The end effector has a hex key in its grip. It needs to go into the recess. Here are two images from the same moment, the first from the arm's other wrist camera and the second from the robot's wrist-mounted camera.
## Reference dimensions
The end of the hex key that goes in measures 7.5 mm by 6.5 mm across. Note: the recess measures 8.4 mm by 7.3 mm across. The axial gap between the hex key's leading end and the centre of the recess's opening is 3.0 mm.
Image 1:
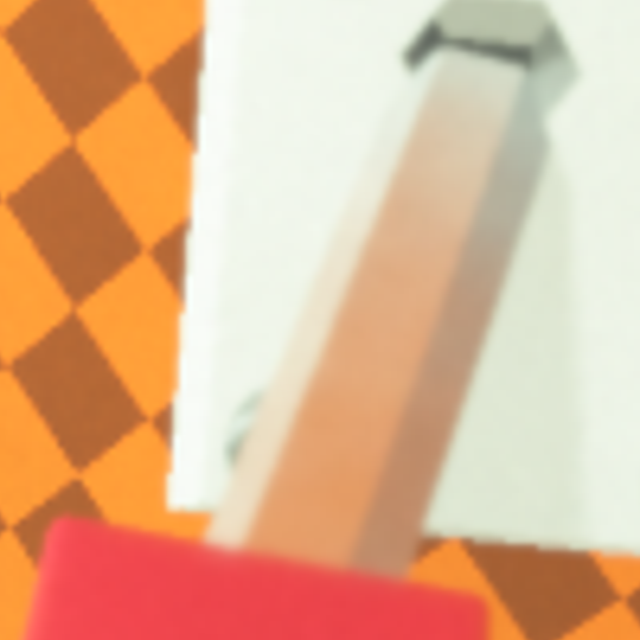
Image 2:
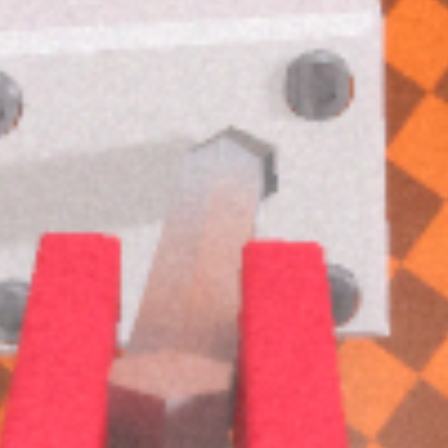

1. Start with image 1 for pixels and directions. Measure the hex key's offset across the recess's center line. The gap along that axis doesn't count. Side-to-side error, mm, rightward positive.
-0.7 mm
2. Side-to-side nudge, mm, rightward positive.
0.7 mm
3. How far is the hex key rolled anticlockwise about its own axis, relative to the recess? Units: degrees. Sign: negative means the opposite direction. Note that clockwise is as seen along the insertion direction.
-6
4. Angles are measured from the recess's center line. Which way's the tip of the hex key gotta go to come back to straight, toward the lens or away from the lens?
Away
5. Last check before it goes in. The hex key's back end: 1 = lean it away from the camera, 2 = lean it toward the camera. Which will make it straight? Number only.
2
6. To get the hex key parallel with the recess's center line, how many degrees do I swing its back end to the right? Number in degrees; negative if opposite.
10
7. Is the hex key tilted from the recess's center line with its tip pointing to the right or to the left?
right
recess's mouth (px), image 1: (491, 65)
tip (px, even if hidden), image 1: (473, 114)
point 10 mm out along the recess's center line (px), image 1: (485, 179)
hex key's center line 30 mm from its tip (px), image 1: (315, 533)
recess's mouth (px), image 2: (233, 171)
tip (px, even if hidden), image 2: (222, 178)
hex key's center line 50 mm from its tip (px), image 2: (178, 390)
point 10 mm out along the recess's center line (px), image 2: (234, 220)
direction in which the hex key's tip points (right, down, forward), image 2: [0.07, -0.27, 0.96]
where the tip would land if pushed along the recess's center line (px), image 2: (222, 164)
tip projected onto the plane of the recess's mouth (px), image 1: (475, 81)
